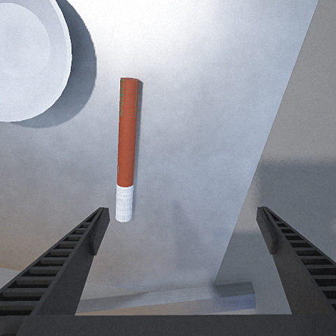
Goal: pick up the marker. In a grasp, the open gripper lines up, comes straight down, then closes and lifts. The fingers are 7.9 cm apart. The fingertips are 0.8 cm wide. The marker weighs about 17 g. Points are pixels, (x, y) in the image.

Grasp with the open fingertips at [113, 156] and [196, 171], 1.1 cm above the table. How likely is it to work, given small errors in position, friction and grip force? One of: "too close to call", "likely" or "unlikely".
too close to call
